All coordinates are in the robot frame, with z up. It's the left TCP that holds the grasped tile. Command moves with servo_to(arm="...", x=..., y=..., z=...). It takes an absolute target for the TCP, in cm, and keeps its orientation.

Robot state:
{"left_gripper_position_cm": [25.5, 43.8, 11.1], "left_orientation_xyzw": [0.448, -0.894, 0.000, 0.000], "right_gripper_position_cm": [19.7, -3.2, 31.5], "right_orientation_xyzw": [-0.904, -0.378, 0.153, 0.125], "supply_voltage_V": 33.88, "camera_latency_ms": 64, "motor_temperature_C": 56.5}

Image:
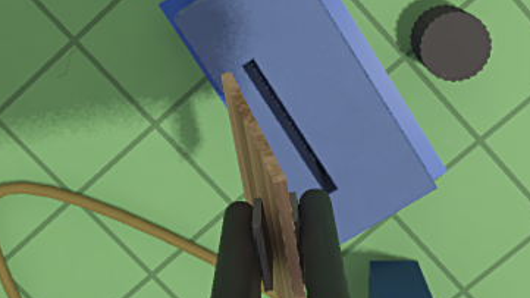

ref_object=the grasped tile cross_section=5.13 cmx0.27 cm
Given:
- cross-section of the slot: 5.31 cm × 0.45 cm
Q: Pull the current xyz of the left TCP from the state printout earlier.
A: [25.5, 43.8, 11.1]
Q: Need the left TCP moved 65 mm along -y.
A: servo_to(arm="left", x=25.5, y=37.3, z=11.1)
